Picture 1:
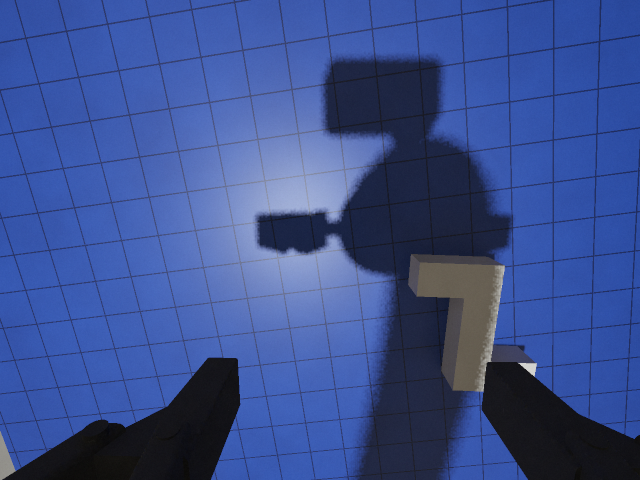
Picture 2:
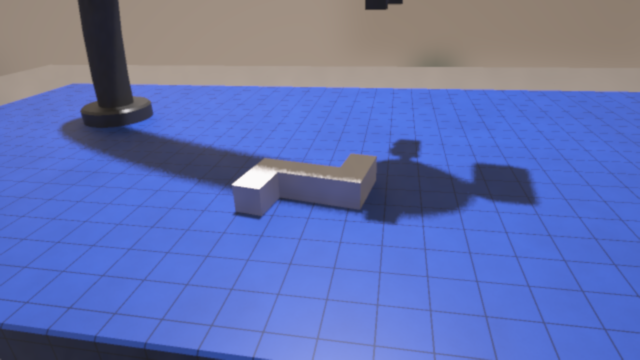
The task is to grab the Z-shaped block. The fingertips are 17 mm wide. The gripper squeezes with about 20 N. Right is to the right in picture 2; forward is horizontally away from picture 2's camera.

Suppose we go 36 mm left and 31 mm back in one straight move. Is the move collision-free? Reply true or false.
true
